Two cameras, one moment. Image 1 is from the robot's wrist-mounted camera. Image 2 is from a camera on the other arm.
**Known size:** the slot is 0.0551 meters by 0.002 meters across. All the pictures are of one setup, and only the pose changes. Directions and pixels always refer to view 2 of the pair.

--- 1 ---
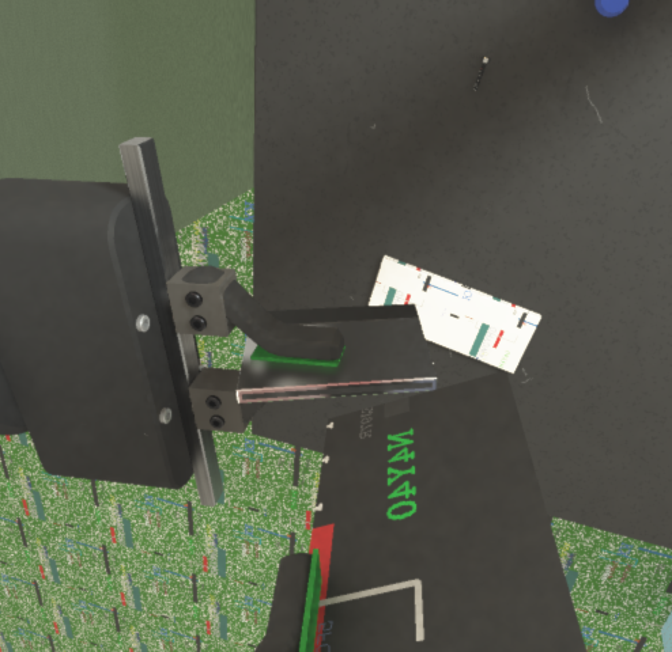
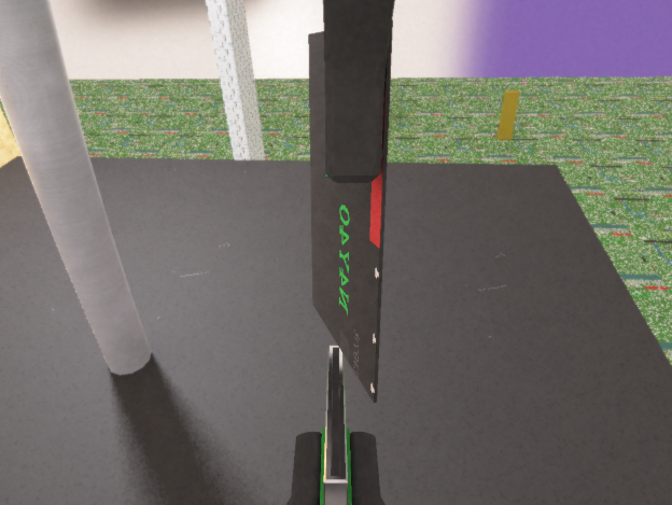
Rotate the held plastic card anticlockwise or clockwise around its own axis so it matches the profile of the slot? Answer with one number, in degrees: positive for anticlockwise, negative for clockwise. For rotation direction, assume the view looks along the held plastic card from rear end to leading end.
-19
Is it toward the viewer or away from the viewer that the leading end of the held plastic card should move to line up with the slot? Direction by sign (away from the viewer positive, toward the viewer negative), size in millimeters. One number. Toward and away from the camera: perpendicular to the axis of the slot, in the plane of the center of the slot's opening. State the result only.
-22.0
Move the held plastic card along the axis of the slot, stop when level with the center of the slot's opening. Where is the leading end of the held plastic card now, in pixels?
[339, 355]
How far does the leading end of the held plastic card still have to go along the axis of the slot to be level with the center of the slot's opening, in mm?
3.4 mm

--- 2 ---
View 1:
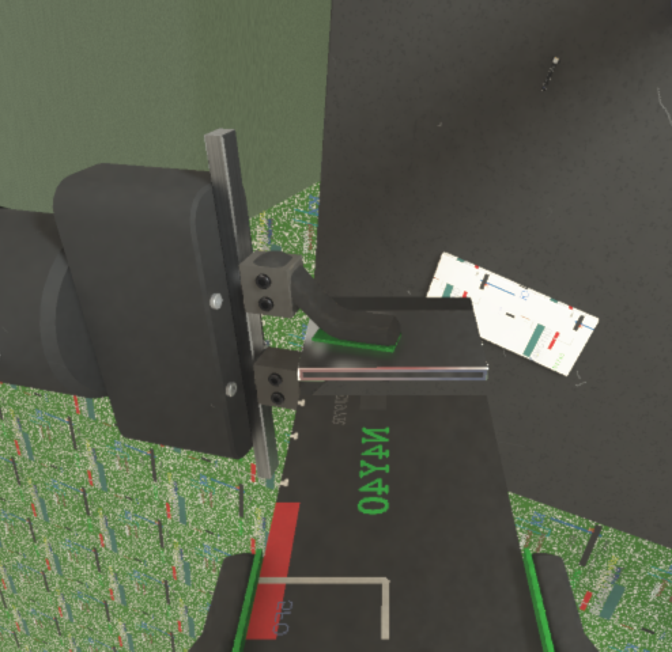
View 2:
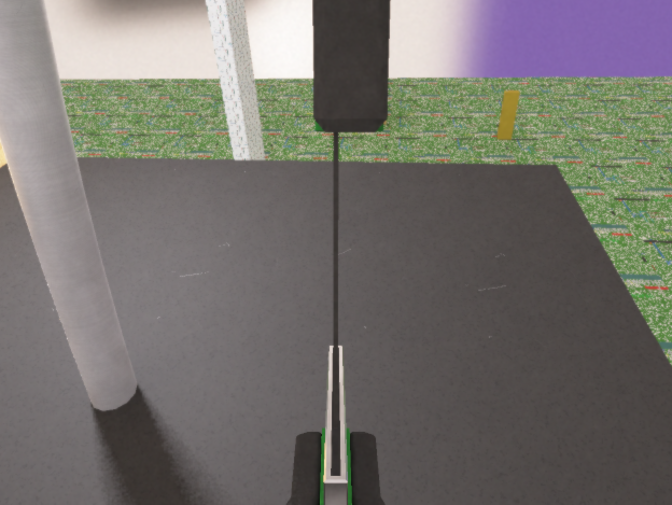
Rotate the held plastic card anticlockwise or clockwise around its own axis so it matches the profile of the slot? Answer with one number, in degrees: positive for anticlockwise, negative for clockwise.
0
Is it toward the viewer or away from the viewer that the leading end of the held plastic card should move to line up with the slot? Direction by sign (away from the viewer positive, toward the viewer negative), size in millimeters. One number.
0.0
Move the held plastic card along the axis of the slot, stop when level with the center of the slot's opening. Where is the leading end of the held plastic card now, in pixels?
[335, 397]
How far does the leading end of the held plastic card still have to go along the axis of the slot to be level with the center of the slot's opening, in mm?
10.6 mm

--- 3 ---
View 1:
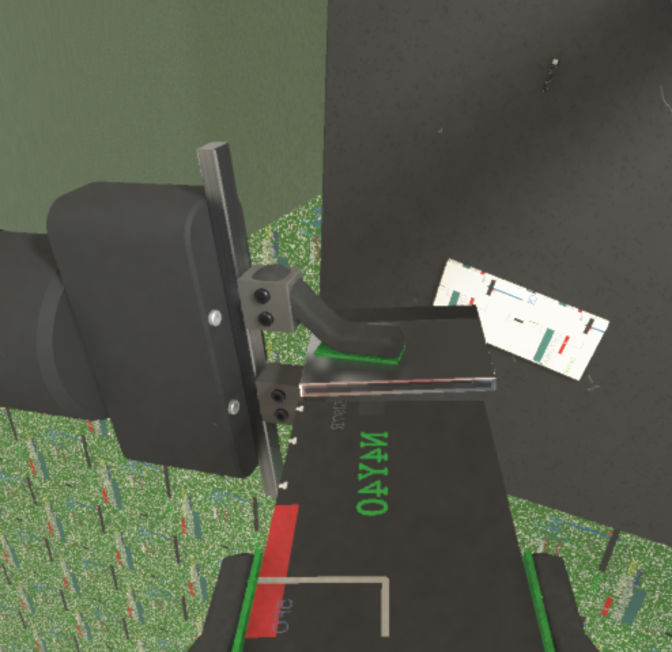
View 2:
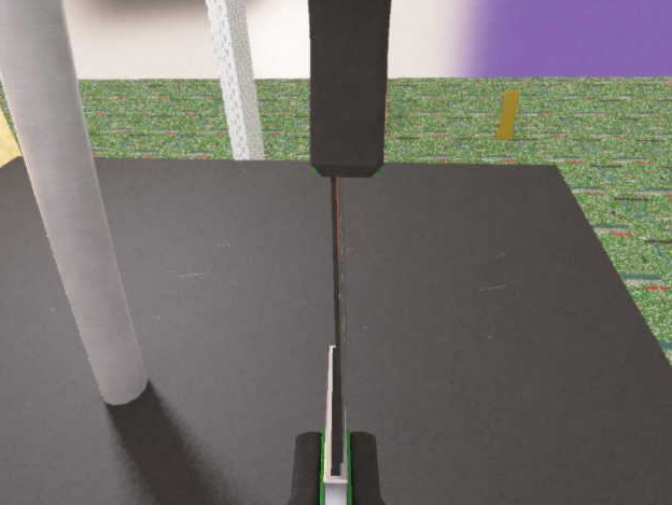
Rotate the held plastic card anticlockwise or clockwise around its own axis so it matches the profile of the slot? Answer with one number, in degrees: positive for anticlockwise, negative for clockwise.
2
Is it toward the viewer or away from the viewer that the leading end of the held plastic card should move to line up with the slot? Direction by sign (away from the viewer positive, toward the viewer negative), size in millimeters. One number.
2.1
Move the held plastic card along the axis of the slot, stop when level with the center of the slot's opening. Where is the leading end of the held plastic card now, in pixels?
[343, 402]
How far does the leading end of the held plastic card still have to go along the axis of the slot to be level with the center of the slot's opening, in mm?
4.1 mm

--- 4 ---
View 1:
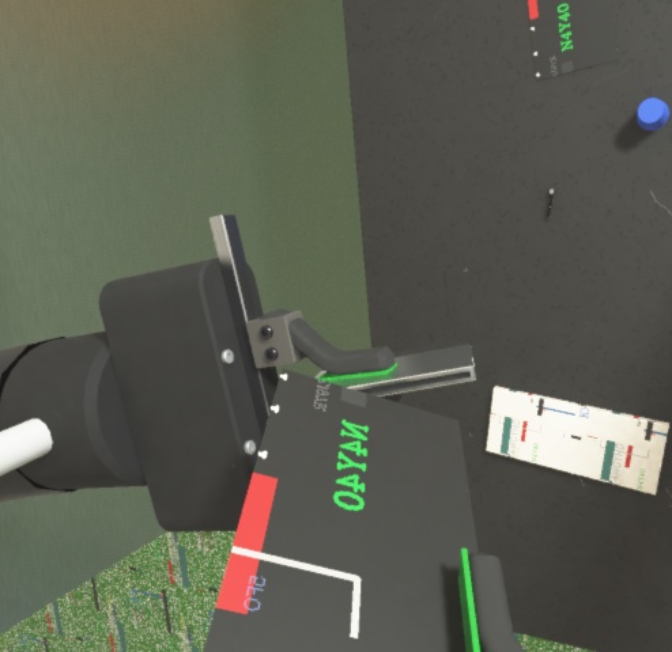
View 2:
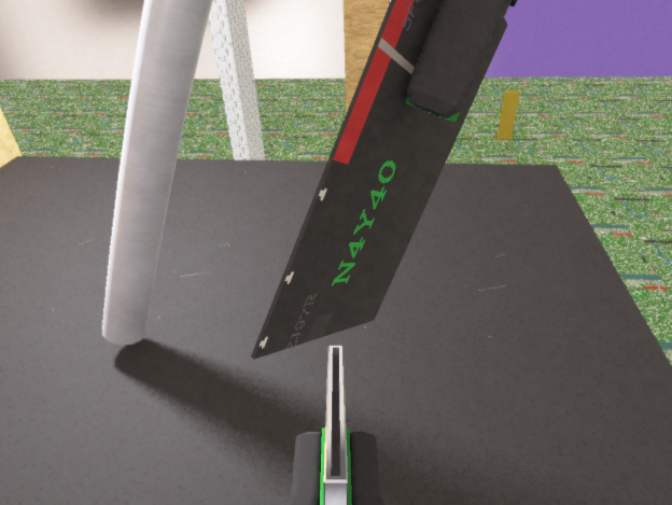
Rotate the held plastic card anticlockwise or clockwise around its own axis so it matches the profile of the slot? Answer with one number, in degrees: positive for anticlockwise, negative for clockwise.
33
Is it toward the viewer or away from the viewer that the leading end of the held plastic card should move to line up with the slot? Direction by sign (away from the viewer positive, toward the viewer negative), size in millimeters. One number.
1.0
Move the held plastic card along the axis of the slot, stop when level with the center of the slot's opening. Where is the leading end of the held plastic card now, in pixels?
[324, 399]
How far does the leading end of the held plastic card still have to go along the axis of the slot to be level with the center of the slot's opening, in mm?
17.8 mm

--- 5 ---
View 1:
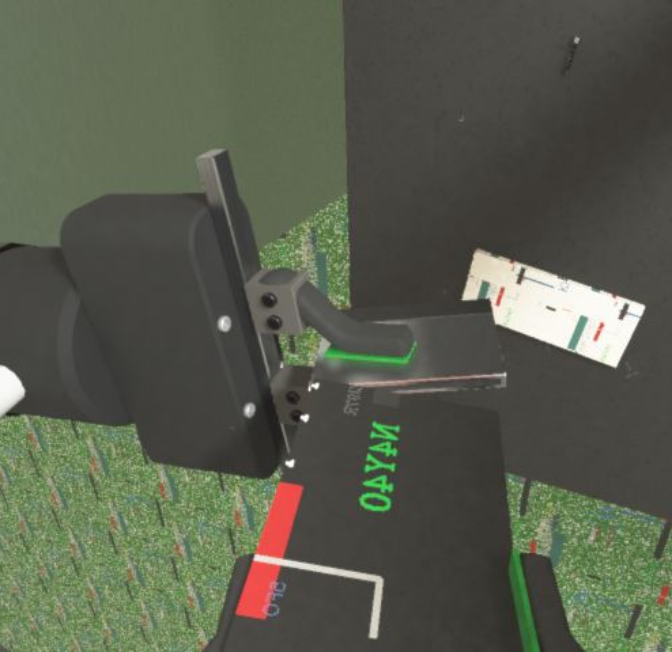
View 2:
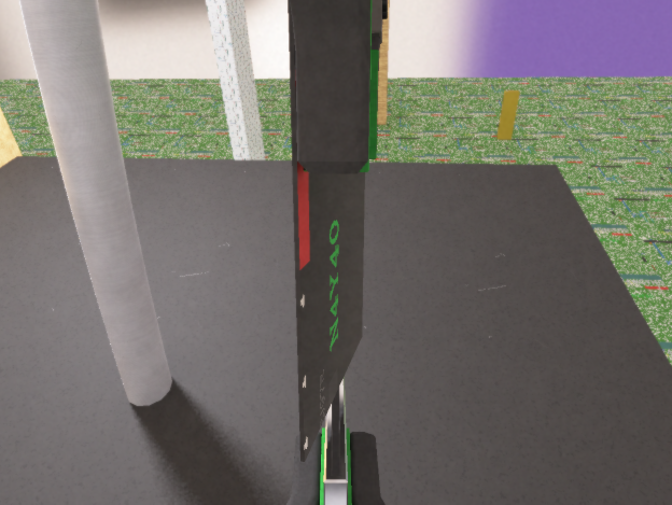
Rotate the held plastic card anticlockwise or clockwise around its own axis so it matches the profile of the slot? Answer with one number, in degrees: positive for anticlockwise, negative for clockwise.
15
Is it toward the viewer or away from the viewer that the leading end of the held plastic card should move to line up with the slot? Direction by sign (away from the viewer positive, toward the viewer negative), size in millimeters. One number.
0.0
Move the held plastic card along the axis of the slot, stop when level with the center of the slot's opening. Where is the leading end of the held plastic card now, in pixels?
[337, 397]
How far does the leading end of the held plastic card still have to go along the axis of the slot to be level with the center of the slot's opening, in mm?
3.1 mm

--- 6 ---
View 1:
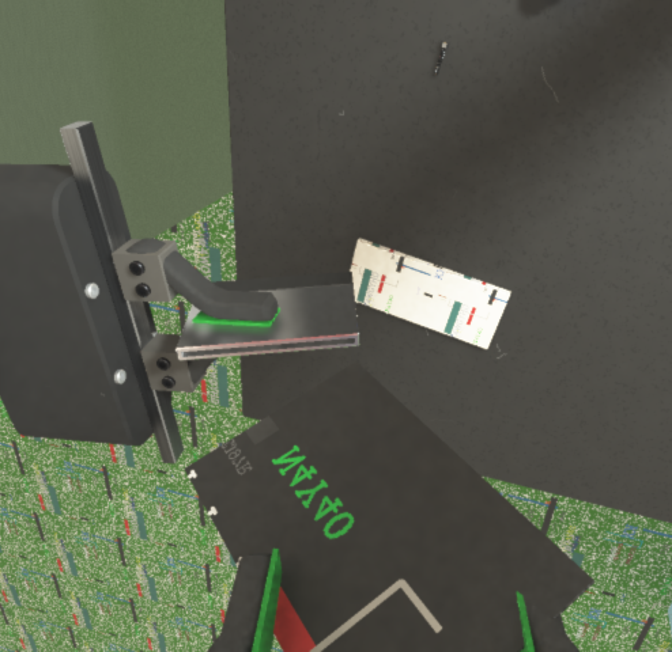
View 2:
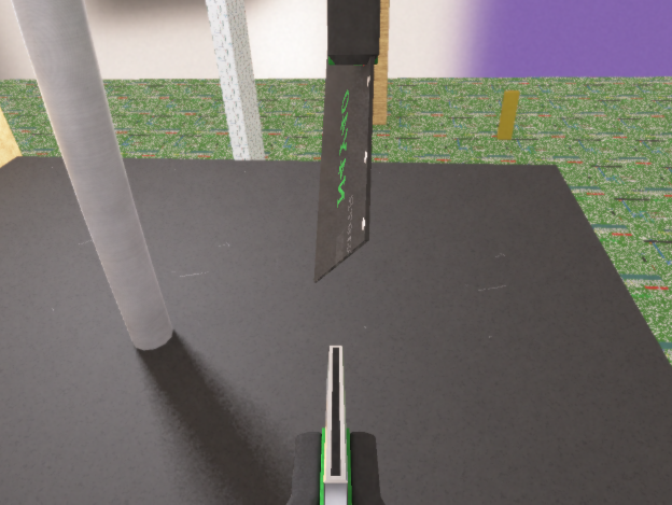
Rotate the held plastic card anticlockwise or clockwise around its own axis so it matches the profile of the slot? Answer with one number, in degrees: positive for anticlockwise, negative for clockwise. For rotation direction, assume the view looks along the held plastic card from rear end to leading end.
-12
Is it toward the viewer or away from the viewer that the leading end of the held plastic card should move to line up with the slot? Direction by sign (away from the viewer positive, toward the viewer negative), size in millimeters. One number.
-4.0
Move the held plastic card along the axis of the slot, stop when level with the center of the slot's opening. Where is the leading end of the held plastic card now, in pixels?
[335, 389]
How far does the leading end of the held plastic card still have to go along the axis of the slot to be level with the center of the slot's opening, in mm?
33.7 mm
